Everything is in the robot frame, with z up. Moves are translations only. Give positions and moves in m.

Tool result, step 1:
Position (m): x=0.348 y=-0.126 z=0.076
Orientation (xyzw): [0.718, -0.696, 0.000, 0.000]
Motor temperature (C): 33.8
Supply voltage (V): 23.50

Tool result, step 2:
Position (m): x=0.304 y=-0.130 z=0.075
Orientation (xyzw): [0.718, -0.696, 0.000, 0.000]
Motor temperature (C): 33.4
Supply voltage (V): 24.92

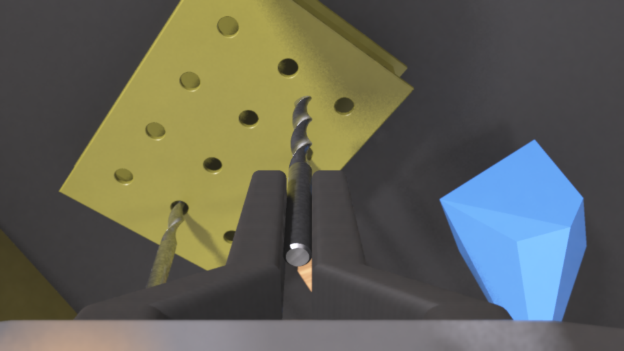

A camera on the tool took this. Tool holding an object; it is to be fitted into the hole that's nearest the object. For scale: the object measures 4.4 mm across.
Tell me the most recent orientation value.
[0.718, -0.696, 0.000, 0.000]

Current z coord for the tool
0.075 m
